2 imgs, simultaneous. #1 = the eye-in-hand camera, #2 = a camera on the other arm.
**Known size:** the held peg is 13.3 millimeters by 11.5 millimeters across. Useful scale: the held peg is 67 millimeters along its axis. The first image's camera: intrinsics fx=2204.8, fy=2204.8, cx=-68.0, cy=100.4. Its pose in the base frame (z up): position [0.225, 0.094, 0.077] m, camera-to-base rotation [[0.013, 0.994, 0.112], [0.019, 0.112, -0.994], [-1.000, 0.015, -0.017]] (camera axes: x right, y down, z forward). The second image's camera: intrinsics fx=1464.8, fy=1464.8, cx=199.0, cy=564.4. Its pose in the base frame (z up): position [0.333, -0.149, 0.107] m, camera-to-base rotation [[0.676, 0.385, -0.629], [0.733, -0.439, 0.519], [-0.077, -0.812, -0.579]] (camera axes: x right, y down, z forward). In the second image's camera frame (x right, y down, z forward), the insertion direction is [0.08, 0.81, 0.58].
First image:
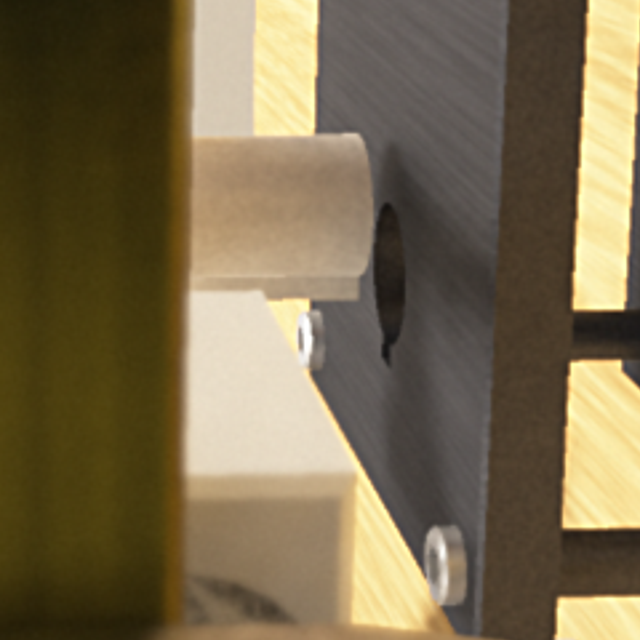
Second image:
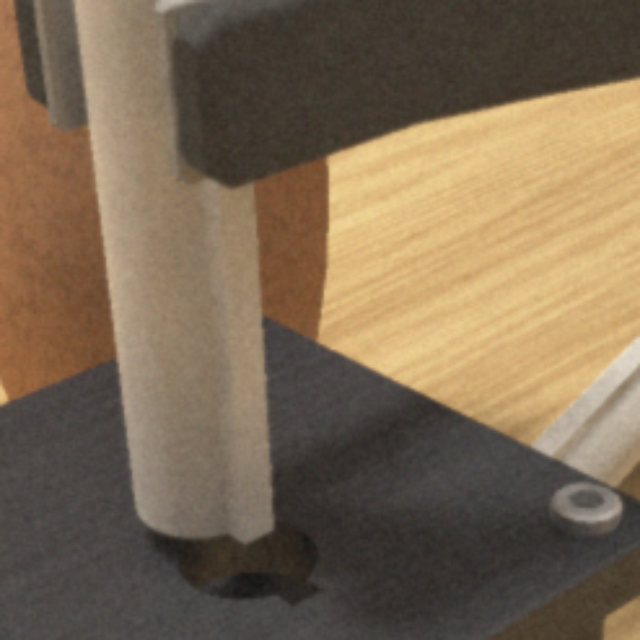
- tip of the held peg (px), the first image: [357, 204]
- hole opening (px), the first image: [388, 273]
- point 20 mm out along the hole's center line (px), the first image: [144, 277]
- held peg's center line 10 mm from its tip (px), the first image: [234, 206]
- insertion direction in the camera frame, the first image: [1.00, -0.01, 0.02]
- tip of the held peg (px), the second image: [203, 499]
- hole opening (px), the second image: [247, 557]
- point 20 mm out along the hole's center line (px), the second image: [231, 338]
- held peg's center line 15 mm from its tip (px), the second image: [189, 338]
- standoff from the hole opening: 3 mm
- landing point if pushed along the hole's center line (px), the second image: [206, 526]
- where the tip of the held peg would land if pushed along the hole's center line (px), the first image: [391, 203]
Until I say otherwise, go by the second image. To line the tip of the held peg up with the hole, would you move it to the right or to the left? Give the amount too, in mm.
3 mm right
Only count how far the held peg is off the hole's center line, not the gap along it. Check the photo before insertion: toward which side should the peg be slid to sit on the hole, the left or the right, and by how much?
The right, 3 mm
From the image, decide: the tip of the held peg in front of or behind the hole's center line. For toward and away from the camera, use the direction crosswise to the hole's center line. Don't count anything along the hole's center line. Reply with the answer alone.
behind
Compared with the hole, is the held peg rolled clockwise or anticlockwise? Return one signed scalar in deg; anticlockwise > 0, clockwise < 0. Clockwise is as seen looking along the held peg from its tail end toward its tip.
-1
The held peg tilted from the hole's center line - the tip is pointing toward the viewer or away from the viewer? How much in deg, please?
0 deg
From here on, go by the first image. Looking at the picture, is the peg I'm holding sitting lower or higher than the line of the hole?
higher
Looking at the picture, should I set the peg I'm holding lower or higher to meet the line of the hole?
lower
